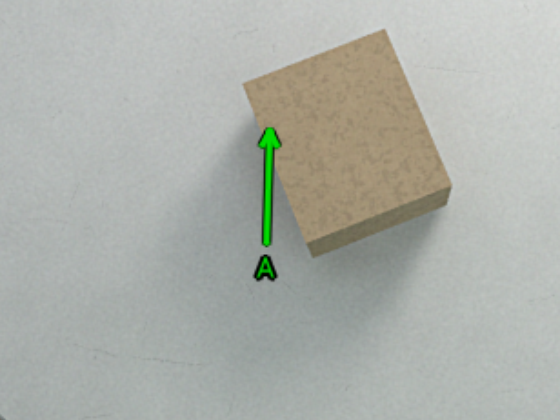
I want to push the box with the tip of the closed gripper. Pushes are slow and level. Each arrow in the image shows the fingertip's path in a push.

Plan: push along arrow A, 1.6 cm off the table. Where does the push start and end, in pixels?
From (266, 243) to (269, 130)

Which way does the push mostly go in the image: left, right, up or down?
up

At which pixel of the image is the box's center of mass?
(348, 146)

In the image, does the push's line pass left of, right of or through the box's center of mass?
Left of it

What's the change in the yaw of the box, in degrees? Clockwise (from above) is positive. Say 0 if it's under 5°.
14
